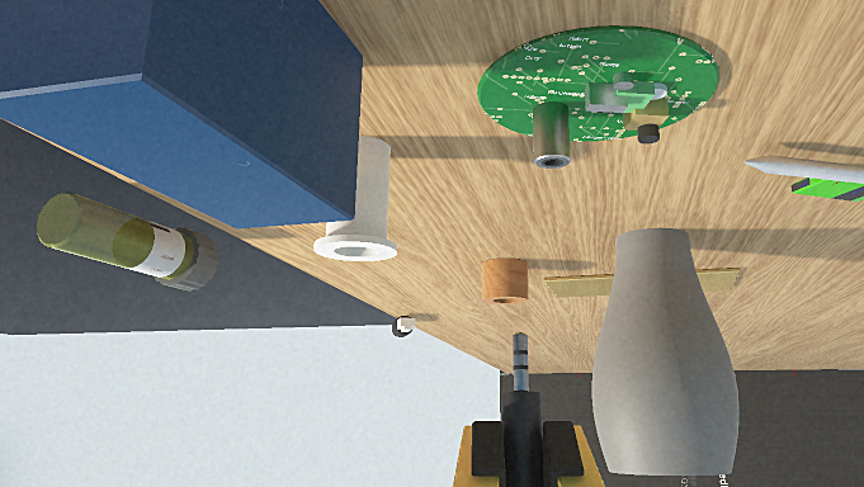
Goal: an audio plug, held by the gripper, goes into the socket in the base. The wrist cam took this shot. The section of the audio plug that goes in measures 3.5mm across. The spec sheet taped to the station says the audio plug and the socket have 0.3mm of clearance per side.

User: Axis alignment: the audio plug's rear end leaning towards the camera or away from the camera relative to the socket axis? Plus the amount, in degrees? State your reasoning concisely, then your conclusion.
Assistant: If it were straight, the audio plug would be seen about 83° from end-on
It's seen about 79° from end-on
Its rear end leans 83 - 79 = 4° towards the camera, so its tip points away from the camera
So: towards, 4°
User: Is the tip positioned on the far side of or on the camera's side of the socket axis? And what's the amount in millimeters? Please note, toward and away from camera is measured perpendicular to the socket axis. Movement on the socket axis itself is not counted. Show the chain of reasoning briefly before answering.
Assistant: Tip at [520, 333], socket at [552, 162]
Gap along the axis ≈ 43.8 mm
Pushed straight in, it lands at [517, 162]
Its miss has a component of 1.3 px towards the camera
Scale that way ≈ 1.41 px/mm
Offset = 1.3 / 1.41 = 0.9 mm
So: camera's side, 0.9 mm
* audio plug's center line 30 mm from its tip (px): [522, 466]
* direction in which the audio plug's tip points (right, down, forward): [0.00, -0.94, 0.34]
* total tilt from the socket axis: 3°
